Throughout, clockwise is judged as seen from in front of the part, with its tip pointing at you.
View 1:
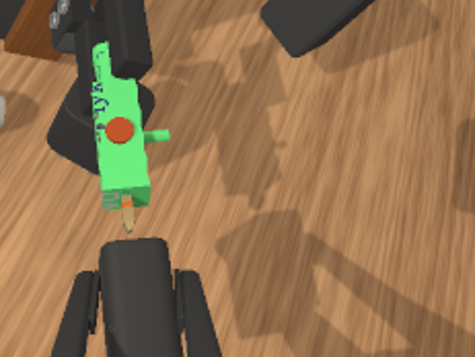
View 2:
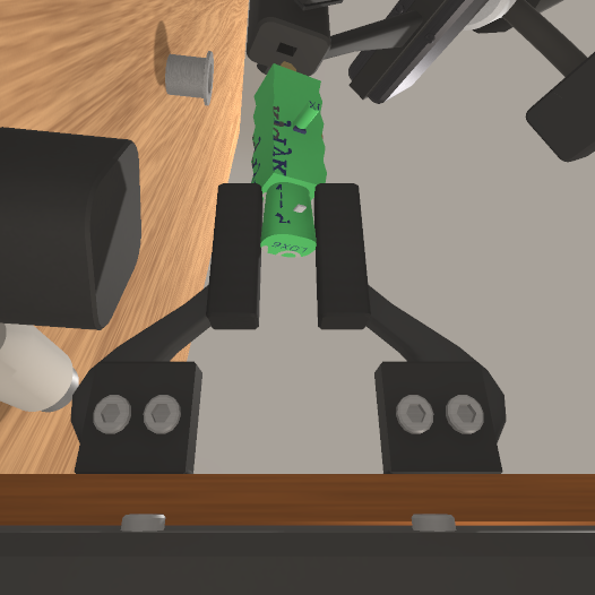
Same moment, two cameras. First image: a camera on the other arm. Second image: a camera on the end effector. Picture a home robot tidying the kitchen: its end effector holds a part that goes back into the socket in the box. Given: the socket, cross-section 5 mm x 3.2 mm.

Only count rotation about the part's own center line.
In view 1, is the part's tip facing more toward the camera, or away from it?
toward
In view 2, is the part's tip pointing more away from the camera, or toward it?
away
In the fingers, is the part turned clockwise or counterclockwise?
counterclockwise
